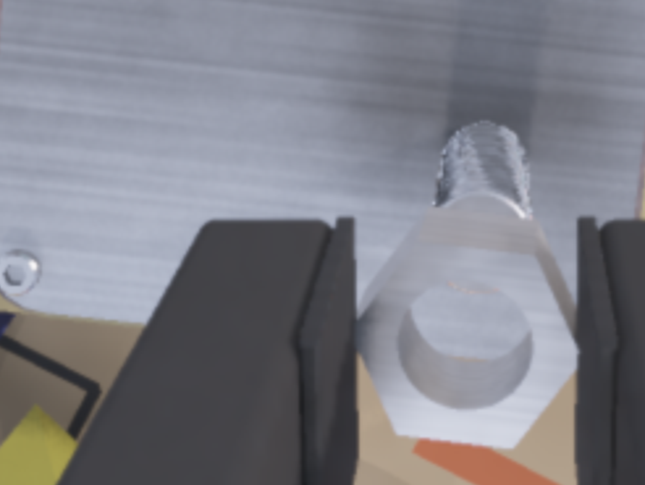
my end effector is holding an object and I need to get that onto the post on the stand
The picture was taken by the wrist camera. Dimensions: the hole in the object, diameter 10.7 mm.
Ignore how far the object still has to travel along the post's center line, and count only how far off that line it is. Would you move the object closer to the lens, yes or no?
Yes

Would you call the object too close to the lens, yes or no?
No

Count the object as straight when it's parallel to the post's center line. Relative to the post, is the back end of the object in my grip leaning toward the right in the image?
No

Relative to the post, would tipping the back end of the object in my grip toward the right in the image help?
Yes

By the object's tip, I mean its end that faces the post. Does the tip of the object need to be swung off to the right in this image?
No.

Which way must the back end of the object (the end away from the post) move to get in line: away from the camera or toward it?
Toward it

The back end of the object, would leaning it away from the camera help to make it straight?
No
